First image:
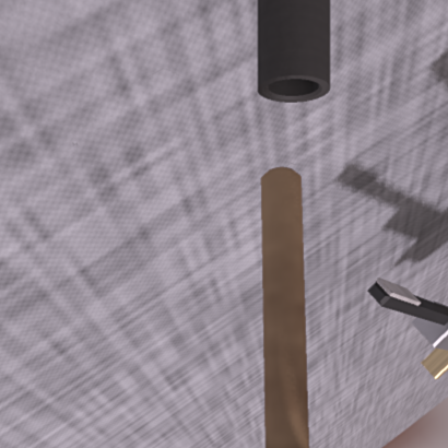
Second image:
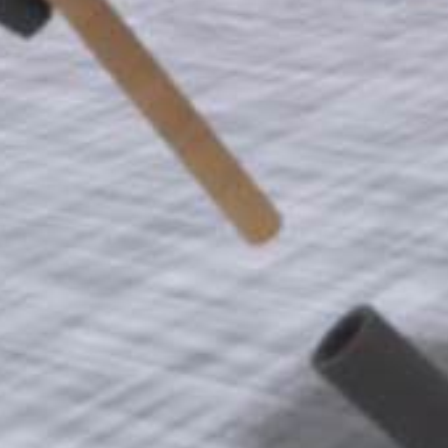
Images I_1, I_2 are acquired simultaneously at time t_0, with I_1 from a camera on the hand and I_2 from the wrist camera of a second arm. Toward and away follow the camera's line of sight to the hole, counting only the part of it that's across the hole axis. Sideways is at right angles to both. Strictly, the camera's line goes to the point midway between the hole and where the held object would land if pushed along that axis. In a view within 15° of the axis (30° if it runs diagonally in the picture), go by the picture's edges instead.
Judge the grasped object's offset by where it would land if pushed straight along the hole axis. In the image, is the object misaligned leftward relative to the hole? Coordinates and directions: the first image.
Yes
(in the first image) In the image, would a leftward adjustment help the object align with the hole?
No
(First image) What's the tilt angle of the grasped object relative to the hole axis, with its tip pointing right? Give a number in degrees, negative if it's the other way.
-1
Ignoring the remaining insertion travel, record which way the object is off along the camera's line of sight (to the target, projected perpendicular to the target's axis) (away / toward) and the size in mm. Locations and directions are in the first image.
Toward, 7.0 mm
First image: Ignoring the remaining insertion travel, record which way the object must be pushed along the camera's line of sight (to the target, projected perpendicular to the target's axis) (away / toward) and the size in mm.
Away, 7.0 mm
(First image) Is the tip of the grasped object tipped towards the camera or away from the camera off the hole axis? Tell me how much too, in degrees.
Away, 10°
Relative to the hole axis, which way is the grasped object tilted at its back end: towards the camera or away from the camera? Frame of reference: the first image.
Towards
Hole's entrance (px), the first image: [293, 89]
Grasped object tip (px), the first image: [280, 172]
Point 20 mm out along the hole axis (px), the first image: [293, 216]
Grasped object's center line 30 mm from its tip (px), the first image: [285, 378]
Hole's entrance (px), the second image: [341, 336]
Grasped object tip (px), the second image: [270, 236]
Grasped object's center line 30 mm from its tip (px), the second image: [126, 59]
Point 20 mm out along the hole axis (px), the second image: [235, 238]
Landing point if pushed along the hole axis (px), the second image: [346, 307]
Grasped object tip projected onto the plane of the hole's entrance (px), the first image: [280, 72]
